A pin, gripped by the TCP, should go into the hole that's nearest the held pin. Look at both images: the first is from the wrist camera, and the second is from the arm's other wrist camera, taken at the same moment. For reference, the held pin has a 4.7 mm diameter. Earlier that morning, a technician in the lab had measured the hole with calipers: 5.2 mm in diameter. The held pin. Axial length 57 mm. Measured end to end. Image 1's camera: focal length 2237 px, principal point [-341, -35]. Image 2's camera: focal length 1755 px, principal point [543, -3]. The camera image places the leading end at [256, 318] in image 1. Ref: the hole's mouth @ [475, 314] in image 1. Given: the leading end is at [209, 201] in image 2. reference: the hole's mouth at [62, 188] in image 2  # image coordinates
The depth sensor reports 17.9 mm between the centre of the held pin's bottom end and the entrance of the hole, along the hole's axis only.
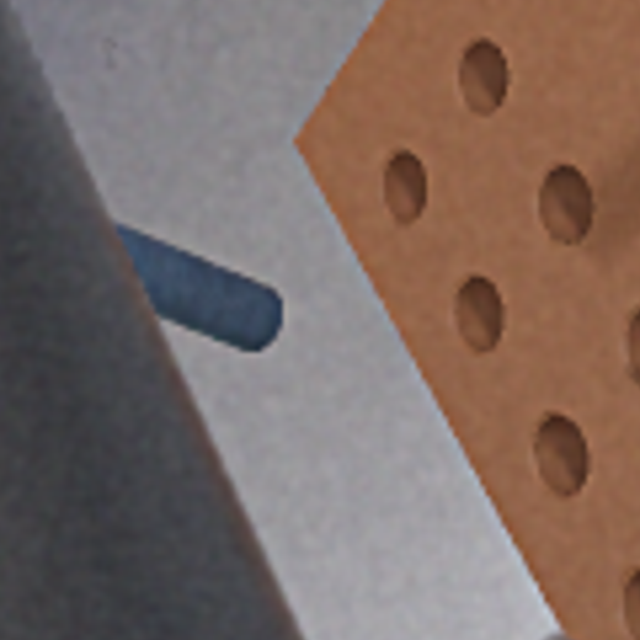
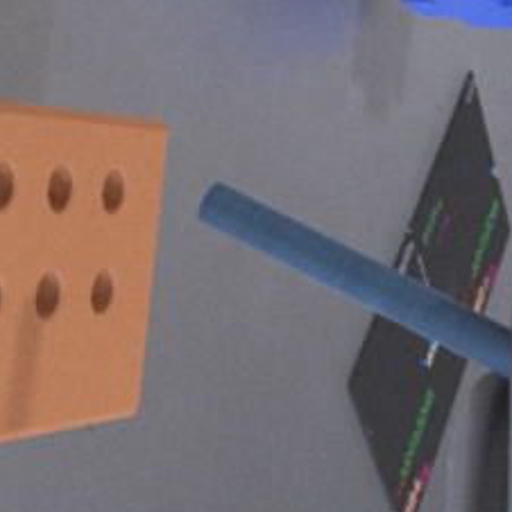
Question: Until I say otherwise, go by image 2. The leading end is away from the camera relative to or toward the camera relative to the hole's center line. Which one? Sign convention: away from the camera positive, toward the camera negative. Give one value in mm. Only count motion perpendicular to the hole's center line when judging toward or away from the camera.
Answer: 0.0

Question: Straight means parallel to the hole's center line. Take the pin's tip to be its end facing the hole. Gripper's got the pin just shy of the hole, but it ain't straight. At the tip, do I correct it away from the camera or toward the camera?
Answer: Away

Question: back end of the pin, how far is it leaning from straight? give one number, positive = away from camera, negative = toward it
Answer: +6°

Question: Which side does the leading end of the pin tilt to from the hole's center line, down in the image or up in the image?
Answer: up

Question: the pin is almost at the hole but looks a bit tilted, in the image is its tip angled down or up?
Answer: its tip is angled up.
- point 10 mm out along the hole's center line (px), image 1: [355, 316]
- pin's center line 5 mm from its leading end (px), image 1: [204, 297]
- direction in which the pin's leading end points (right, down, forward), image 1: [0.81, 0.35, 0.47]
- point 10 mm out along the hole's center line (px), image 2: [143, 196]
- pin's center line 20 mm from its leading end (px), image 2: [371, 283]
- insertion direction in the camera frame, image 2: [-0.96, -0.05, 0.27]
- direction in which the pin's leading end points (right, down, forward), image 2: [-0.89, -0.41, 0.21]
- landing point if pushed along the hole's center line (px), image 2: [62, 188]
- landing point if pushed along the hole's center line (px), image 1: [474, 315]

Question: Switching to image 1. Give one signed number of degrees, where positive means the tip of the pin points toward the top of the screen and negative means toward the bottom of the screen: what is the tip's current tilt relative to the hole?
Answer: -17

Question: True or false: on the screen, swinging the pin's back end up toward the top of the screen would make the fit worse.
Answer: True
